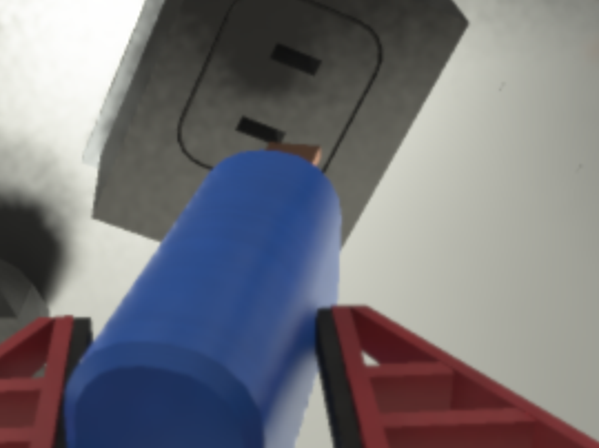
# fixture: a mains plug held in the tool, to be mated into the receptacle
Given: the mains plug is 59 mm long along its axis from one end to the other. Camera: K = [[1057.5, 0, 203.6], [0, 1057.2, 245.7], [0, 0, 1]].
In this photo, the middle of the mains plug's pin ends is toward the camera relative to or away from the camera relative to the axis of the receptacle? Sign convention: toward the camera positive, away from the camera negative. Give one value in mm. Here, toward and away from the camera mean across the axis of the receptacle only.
0.5
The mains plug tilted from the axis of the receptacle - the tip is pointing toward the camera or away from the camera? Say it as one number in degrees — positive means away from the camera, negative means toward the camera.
8
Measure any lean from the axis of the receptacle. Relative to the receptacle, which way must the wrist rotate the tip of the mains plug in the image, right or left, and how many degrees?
Left, 14 degrees
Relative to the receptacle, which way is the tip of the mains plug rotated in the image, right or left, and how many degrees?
Right, 14 degrees
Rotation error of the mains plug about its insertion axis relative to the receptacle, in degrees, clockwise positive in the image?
-25
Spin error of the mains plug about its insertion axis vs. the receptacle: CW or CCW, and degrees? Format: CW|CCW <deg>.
CCW 25
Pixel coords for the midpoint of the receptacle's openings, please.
(277, 96)
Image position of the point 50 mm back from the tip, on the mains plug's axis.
(189, 423)
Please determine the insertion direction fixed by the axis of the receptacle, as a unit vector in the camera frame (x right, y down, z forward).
[-0.02, -0.51, 0.86]
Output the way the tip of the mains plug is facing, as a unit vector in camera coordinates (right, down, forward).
[0.25, -0.42, 0.87]
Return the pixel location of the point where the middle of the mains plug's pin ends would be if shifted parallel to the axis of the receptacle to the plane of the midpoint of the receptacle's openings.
(273, 94)
